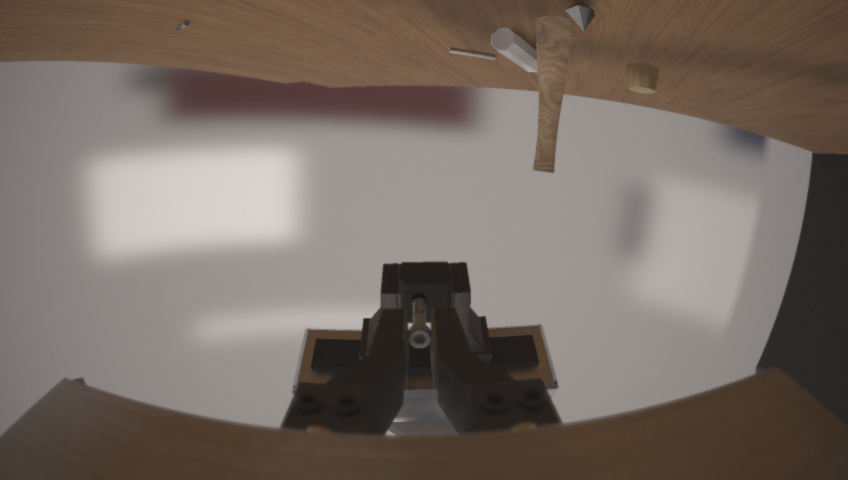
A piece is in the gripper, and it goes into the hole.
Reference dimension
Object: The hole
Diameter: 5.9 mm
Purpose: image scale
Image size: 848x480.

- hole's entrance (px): [419, 299]
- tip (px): [419, 303]
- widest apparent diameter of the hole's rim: 14 px
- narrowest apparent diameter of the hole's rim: 13 px
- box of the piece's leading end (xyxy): [413, 297, 424, 308]
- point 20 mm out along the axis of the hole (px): [420, 321]
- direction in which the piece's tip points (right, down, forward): [-0.02, -0.26, 0.97]
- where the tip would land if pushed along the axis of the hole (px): [419, 299]
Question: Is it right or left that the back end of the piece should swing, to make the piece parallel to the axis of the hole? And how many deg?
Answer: 0°
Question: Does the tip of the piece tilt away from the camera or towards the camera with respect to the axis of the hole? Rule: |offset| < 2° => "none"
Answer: none
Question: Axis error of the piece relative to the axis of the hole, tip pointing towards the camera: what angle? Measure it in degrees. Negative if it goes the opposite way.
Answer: 0
